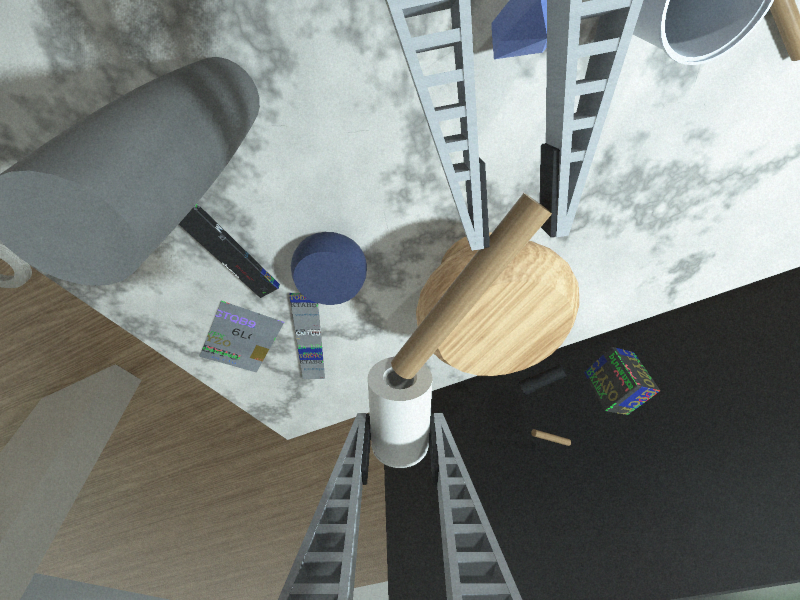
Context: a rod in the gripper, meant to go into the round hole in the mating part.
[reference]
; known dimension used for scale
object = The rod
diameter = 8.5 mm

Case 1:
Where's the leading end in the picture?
(402, 368)
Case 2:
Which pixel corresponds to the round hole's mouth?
(399, 377)
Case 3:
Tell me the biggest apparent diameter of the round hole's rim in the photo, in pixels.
28
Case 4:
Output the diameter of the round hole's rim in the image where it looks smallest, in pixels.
19
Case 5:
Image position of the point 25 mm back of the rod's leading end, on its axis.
(449, 310)
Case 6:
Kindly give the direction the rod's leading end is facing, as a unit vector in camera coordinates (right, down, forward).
[-0.53, 0.73, 0.43]
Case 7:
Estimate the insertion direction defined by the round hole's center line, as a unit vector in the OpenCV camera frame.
[0.00, 0.86, 0.51]
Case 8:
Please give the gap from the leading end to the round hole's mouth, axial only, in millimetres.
2.4
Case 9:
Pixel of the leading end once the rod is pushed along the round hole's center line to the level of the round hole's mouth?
(402, 374)
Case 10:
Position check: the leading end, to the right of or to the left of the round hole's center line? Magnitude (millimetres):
0.9 mm right
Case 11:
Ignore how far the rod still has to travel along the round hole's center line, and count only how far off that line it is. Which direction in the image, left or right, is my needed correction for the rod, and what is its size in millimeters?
Left, 0.9 mm
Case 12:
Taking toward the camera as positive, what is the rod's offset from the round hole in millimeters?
-1.3 mm
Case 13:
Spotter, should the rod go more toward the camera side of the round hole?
Yes
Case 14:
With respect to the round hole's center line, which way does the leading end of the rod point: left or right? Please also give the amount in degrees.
32° left
